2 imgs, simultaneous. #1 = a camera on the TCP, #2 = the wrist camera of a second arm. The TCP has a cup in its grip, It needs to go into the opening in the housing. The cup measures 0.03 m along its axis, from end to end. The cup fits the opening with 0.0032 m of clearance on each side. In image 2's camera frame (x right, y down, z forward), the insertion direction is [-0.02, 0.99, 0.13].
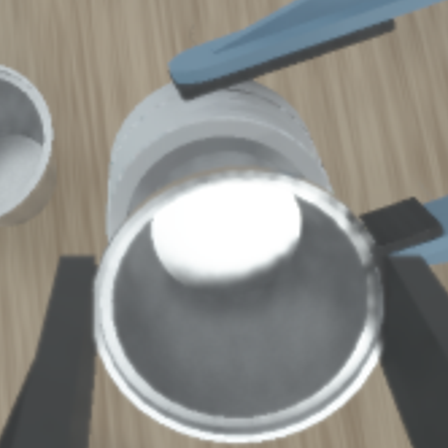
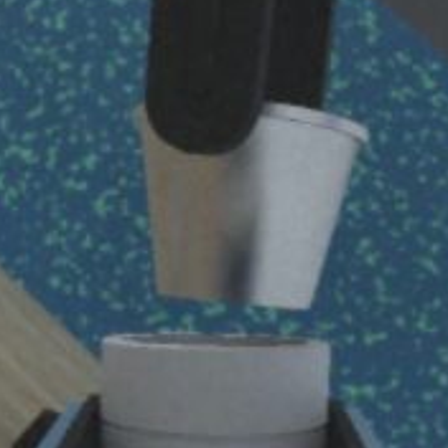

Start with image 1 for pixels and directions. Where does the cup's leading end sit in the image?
(225, 226)
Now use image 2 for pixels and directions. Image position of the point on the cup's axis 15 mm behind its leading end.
(242, 212)
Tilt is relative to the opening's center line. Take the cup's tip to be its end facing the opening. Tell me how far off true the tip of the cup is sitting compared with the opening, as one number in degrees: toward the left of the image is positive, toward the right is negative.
4°
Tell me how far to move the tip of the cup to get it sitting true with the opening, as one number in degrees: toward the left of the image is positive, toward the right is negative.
-4°
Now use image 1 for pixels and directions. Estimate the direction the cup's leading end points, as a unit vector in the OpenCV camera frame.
[0.00, -0.29, 0.96]
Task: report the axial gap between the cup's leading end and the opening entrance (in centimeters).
0.66 cm
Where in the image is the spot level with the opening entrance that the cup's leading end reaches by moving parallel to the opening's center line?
(222, 208)
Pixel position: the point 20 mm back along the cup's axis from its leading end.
(235, 279)
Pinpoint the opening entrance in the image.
(221, 225)
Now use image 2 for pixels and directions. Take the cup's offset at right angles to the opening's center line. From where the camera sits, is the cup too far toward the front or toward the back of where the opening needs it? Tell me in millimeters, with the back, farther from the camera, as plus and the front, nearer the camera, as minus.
-0.9 mm
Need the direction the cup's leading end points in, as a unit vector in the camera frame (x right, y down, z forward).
[-0.09, 0.99, 0.14]
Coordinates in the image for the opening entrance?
(215, 339)
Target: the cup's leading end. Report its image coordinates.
(233, 300)
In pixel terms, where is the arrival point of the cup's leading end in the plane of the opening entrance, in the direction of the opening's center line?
(232, 340)
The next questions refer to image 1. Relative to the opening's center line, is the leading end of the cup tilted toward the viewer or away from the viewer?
away
